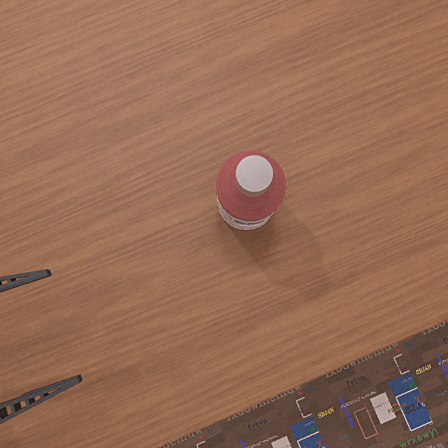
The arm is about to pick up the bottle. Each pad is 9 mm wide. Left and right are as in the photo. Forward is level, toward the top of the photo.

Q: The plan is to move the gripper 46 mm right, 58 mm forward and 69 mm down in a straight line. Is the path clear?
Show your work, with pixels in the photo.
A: Path of the gripper's tip: (64, 324) to (143, 250)
Height above the table: 154 mm to 86 mm
Nothing is in the way.
Answer: Yes
